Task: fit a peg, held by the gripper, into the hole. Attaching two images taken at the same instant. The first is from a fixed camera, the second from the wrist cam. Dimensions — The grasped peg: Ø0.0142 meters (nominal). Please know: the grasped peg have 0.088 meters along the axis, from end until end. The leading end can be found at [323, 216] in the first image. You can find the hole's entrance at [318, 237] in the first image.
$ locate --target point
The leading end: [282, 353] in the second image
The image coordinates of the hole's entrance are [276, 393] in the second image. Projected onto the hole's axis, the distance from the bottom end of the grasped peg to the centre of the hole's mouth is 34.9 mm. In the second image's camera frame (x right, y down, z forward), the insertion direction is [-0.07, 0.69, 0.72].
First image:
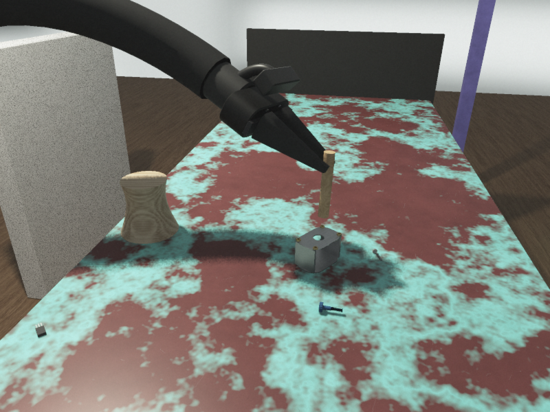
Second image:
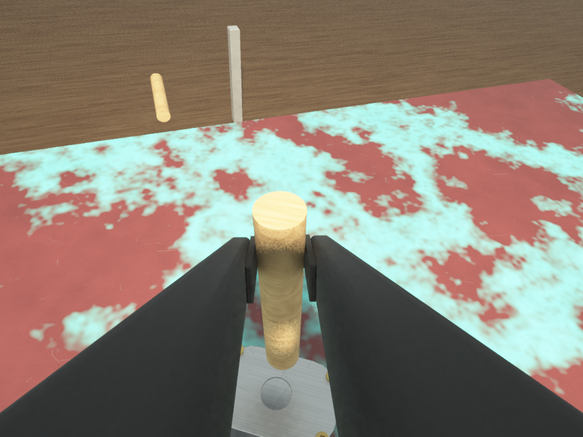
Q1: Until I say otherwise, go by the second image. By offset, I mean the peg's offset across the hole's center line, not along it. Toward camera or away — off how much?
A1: 5.0 mm away from the camera.
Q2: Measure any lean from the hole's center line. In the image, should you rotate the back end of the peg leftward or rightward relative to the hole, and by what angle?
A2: Rightward, 4°
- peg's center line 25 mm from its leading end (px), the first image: [325, 198]
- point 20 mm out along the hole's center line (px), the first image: [319, 224]
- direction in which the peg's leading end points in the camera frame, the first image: [-0.05, 0.91, 0.40]
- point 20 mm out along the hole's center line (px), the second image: [278, 377]
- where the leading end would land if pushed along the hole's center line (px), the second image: [278, 382]
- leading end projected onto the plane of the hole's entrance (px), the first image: [321, 238]
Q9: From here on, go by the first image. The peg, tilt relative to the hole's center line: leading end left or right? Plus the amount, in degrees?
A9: left, 2 degrees
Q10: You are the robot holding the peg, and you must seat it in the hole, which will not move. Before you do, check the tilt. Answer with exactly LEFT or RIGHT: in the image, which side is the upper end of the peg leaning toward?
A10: RIGHT
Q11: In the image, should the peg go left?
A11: Yes
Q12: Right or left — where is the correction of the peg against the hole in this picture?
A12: Left
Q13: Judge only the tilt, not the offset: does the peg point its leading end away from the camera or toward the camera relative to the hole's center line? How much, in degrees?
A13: toward, 3 degrees
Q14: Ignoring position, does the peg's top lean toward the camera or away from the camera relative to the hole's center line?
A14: away
